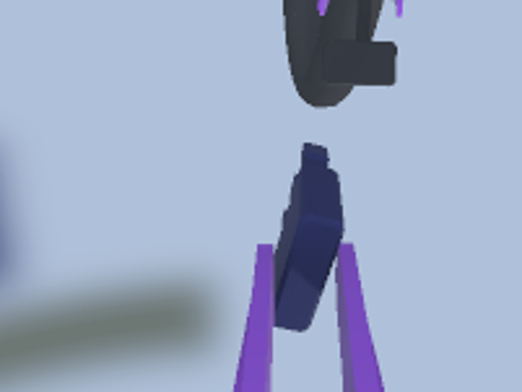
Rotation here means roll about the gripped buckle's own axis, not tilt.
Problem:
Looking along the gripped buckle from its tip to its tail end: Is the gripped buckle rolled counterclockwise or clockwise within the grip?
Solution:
Counterclockwise
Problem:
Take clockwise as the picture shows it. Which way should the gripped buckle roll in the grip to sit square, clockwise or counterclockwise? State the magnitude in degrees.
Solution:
15° counterclockwise
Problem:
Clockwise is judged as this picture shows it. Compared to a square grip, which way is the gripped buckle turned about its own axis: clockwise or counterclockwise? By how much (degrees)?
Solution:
15° clockwise
